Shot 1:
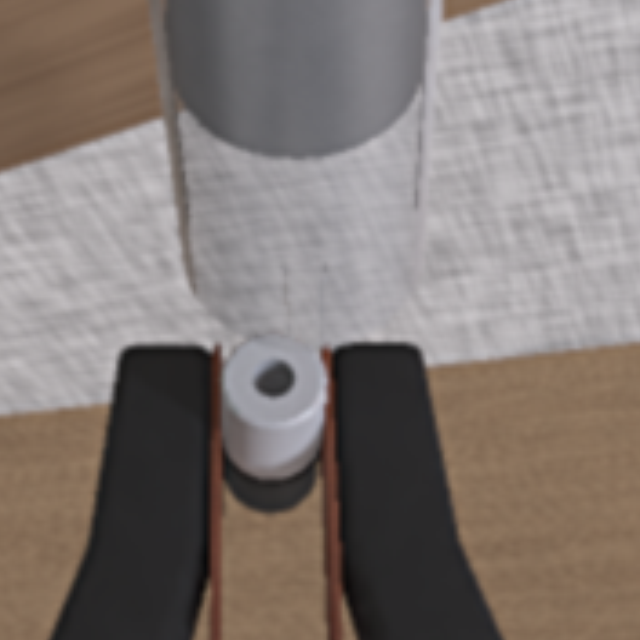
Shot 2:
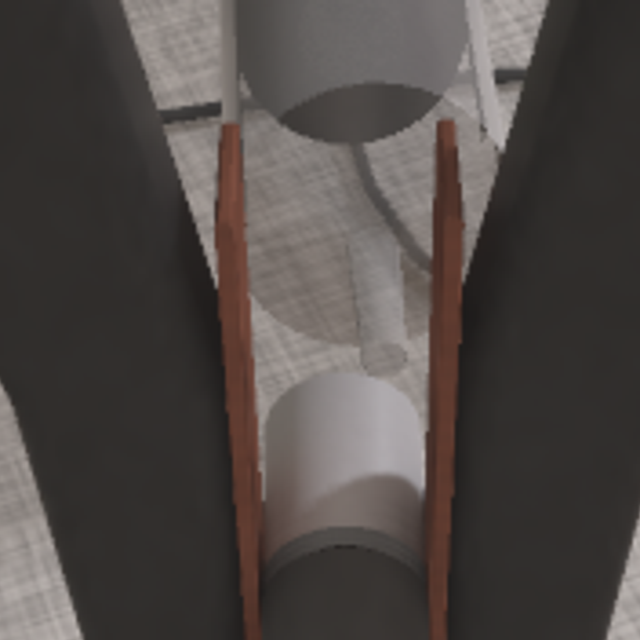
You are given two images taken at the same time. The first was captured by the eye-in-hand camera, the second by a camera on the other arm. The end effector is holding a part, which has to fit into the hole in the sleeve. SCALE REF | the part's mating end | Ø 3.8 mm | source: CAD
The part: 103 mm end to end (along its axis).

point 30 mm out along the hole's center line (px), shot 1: [279, 216]
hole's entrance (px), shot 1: [273, 378]
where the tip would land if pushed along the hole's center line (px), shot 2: [386, 437]
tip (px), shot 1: [306, 337]
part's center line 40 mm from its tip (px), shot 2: [350, 27]
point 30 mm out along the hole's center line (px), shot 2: [337, 122]
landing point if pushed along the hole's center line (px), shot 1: [303, 370]
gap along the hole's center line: 6.9 mm

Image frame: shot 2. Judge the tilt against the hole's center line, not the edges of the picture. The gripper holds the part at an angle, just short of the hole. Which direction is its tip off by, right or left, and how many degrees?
Right, 3 degrees

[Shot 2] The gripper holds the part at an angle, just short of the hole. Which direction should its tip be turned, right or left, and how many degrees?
Left, 3 degrees
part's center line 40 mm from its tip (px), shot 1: [297, 53]

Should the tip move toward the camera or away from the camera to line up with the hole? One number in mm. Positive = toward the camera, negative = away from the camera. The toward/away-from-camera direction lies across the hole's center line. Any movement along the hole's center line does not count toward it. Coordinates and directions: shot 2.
+0.8

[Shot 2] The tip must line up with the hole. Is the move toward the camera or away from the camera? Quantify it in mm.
toward, 0.8 mm
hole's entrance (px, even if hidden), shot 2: [342, 429]

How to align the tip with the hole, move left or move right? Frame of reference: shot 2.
left

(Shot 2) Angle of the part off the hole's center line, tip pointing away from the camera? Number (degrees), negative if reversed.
-4
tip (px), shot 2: [384, 360]

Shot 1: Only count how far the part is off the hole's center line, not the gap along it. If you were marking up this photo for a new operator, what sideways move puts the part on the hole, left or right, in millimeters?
Left, 2.9 mm

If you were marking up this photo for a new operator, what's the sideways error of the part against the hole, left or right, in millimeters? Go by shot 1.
Right, 2.9 mm

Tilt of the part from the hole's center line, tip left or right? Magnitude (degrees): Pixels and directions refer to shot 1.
right, 3°

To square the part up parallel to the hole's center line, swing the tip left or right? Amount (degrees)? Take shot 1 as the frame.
left, 3°
